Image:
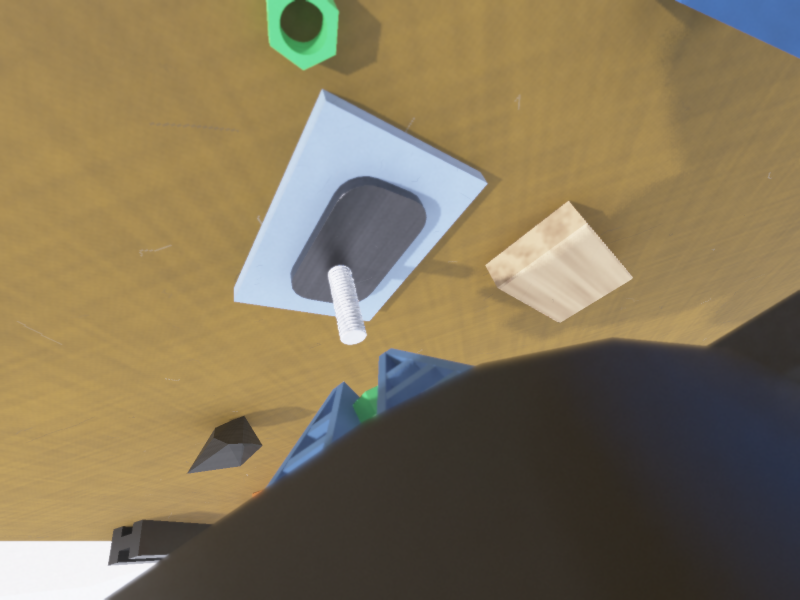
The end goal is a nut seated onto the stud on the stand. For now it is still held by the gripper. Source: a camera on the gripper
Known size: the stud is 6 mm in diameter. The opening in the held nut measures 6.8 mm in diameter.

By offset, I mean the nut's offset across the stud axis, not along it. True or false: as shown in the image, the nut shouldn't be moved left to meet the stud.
False
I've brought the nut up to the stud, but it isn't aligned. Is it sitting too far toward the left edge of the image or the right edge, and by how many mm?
The right edge, 2 mm
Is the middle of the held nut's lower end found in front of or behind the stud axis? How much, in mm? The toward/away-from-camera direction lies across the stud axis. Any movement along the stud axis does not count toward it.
4 mm behind
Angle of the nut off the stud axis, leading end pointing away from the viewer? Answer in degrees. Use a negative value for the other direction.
-7.0
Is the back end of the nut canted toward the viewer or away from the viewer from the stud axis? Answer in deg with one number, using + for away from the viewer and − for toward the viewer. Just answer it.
7.0
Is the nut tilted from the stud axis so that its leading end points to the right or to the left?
Left
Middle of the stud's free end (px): (353, 337)
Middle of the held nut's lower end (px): (375, 392)
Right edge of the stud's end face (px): (366, 334)
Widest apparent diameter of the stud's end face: 26 px
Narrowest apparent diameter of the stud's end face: 13 px
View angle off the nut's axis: 75.3°
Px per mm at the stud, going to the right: 4.6
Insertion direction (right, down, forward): [-0.26, -0.78, 0.57]
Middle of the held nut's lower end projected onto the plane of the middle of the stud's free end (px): (364, 344)
